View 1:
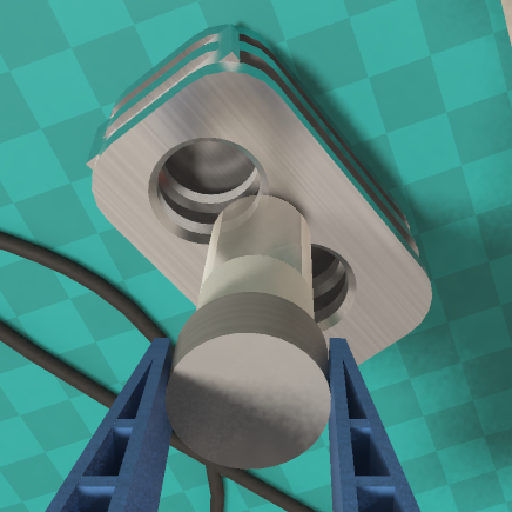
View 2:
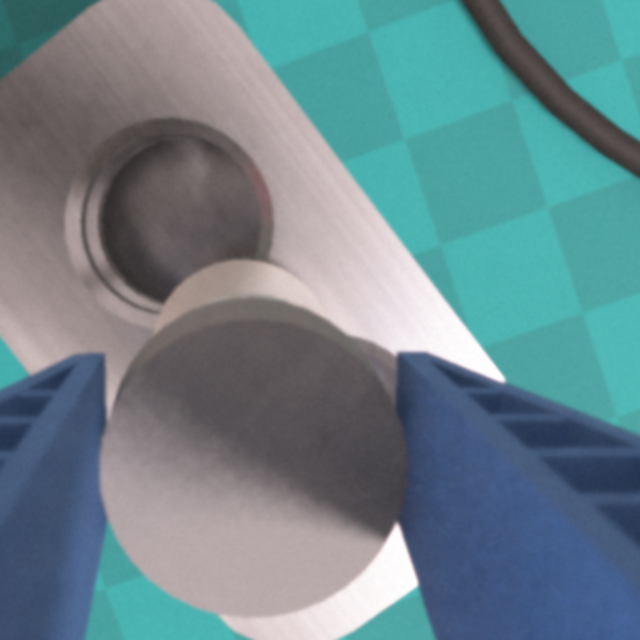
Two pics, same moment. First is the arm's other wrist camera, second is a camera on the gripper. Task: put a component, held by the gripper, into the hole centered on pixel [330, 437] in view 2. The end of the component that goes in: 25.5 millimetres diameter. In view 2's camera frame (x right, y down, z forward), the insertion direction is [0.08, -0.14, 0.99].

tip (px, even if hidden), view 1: [261, 238]
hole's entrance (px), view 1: [209, 192]
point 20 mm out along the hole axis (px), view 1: [207, 233]
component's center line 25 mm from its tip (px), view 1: [257, 287]
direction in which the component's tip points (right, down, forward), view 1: [-0.01, -0.40, 0.91]
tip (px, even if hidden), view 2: [241, 347]
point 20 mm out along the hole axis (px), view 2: [331, 461]
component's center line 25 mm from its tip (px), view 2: [245, 382]
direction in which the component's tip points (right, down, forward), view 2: [0.01, -0.22, 0.98]
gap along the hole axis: 1.3 mm
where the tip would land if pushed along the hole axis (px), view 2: [242, 346]
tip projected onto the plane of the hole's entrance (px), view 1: [261, 236]

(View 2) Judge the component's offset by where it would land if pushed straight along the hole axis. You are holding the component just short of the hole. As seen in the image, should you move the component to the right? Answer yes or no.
Yes

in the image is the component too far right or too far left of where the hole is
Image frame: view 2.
too far left

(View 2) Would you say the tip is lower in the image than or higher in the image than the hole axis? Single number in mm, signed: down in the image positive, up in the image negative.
-13.1

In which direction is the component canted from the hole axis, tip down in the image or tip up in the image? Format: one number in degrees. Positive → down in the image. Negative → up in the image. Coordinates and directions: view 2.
-5

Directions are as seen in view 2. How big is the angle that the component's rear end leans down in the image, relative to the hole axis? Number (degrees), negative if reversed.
5

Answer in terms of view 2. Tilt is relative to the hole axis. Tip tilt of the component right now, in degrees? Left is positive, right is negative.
+4°

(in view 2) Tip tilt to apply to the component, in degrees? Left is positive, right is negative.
-4°

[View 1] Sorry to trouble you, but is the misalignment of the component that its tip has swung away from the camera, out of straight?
Yes

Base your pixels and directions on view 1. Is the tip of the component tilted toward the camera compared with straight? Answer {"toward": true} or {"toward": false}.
{"toward": false}
